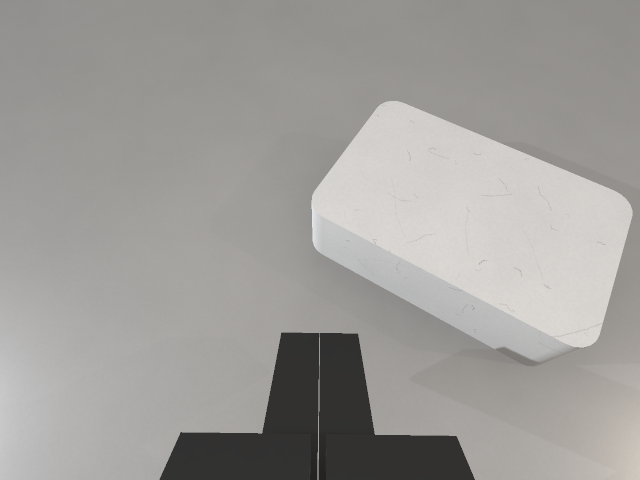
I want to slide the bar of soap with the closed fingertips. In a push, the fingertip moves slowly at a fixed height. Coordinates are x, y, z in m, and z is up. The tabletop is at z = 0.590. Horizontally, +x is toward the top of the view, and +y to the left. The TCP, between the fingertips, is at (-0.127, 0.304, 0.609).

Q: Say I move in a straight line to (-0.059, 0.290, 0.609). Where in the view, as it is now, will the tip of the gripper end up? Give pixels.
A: (362, 140)

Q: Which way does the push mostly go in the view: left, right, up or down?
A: up

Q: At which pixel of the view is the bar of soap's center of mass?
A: (457, 224)

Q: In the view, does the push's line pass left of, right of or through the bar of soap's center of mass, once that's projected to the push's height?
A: Left of it

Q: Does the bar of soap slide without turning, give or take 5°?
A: No

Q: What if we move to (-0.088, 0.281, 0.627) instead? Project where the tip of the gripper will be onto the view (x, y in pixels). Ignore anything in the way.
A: (412, 177)

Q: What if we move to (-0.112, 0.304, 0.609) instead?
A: (319, 296)

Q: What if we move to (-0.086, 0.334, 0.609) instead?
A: (213, 210)

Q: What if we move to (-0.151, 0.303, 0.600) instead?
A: (321, 467)
